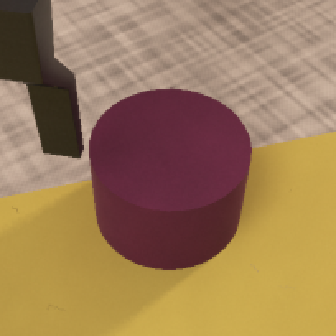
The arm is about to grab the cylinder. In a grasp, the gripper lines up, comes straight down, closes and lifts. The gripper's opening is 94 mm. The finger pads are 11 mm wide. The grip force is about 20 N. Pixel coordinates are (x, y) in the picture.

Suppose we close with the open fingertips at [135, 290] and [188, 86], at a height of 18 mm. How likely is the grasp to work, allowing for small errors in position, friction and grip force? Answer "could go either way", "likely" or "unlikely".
likely
